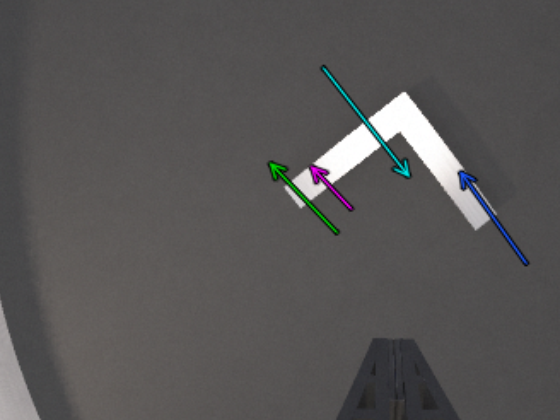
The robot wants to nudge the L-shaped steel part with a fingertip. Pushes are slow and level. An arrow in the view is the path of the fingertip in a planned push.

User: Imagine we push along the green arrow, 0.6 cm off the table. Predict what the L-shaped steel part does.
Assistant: It slides, and turns clockwise by about 25° (seen from above).
